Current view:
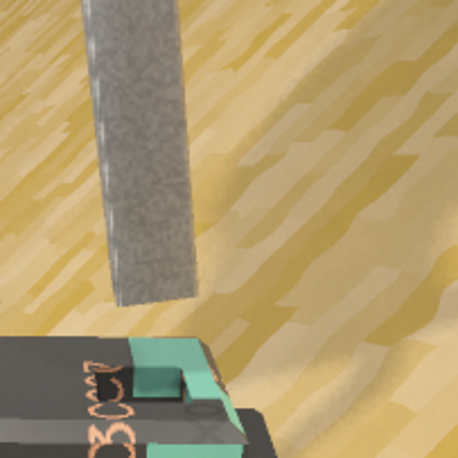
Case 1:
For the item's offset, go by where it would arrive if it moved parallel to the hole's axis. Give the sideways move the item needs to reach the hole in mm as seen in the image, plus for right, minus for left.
-1 mm
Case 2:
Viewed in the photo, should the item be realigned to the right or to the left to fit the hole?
Left
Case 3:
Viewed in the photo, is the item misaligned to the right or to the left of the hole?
Right
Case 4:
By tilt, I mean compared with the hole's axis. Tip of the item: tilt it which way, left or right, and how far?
9° to the left
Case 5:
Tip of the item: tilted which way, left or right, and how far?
9° to the right
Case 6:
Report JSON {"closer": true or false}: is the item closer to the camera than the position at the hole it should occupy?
{"closer": false}
